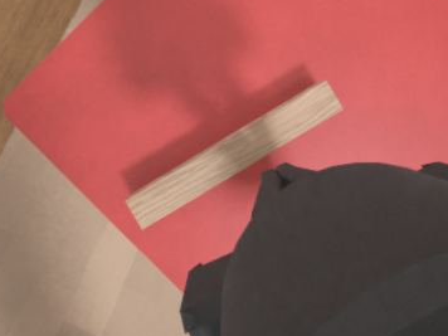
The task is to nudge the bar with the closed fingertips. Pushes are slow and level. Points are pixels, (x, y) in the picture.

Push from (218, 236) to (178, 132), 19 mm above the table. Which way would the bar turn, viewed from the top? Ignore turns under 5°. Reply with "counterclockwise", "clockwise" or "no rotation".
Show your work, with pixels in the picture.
In the picture, it goes mostly up.
The center of mass is at (234, 152).
The push's line passes left of the center of mass.
Pushing up, left of the center of mass, turns it clockwise.
Answer: clockwise
